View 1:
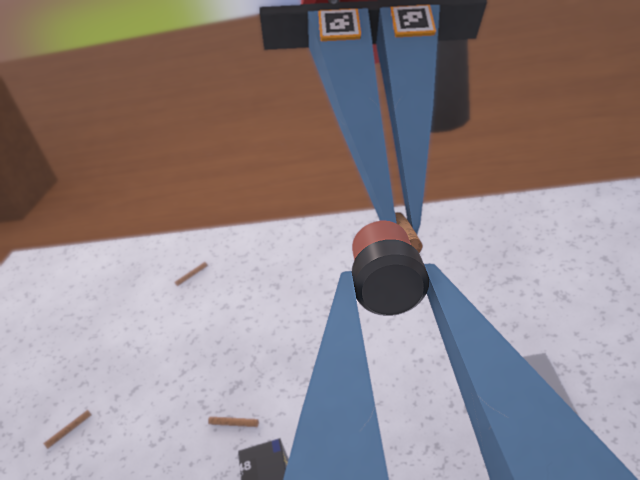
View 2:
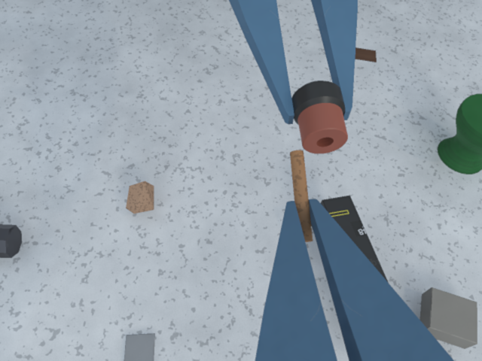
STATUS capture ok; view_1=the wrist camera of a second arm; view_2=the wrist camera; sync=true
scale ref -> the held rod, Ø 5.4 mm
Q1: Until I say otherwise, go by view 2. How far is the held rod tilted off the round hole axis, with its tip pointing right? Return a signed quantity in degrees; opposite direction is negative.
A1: 4
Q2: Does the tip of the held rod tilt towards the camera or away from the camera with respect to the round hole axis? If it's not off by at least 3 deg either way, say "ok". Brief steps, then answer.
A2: If it were straight, the held rod would be seen about 58° from end-on
It's seen about 72° from end-on
Its back end leans 72 - 58 = 14° away from the camera, so its tip points towards the camera
Answer: Towards
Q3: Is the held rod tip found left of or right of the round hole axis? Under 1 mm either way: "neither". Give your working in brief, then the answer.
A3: Tip at [296, 152], round hole at [325, 142]
Gap along the axis ≈ 1.8 mm
Pushed straight in, it lands at [296, 148]
Its miss has a component of 29.6 px left
Scale that way ≈ 2.59 px/mm
Offset = 29.6 / 2.59 = 11.4 mm
Answer: Left
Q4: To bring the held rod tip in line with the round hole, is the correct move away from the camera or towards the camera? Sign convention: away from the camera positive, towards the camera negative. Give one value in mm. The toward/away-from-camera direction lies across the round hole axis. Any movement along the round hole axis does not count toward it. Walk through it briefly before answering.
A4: View 2: tip at [296, 152], round hole at [325, 142]
View 1: tip at [414, 246], round hole at [380, 245]
Let g be the gap along the axis, d the offset away from view 2's camera, and s the offset to the right in view 2
s ≈ -11.4 mm
In view 2 it looks 1.5 mm out along the axis: 0.85 g + 0.53 d + 0.02 s = 1.5
In view 1 it looks -3.3 mm out along the axis: 0.54 g - 0.77 d + 0.35 s = -3.3
Solving: g = 1.8 mm, d = 0.4 mm
Answer: -0.4
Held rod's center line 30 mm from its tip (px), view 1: [399, 222]
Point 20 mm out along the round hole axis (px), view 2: [334, 187]
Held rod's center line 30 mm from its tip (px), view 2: [304, 227]
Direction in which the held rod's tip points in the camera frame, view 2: [-0.06, -0.97, 0.25]
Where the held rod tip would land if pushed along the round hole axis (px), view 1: [415, 249]
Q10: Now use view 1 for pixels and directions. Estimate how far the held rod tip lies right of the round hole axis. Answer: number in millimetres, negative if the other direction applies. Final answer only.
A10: 9.9
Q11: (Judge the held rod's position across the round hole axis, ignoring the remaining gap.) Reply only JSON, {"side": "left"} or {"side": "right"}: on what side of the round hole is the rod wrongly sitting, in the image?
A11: {"side": "right"}
